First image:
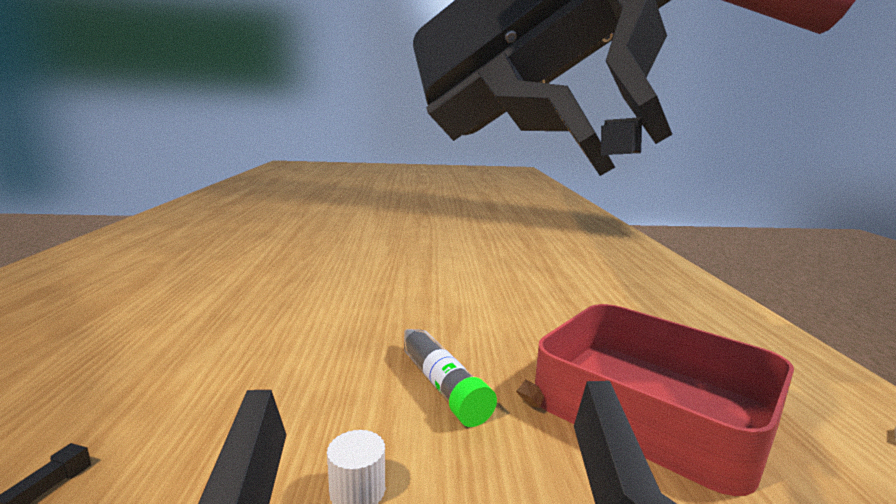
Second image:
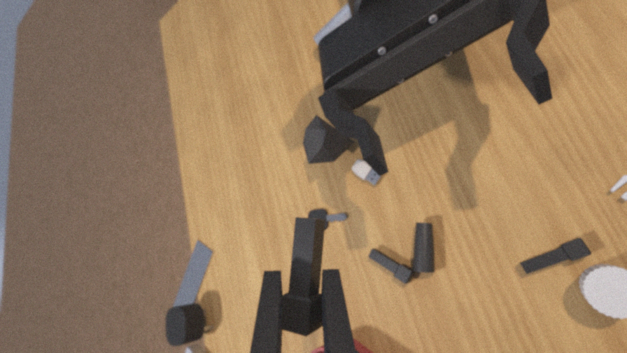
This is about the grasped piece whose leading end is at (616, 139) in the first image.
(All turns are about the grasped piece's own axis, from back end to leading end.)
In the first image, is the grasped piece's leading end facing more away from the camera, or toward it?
toward
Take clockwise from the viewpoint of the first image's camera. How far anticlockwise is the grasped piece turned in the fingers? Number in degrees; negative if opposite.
-29
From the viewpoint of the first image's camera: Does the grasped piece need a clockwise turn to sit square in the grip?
no
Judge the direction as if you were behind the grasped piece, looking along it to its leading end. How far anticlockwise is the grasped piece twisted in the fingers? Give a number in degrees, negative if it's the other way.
29
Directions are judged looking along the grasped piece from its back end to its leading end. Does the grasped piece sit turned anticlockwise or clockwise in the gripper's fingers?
anticlockwise
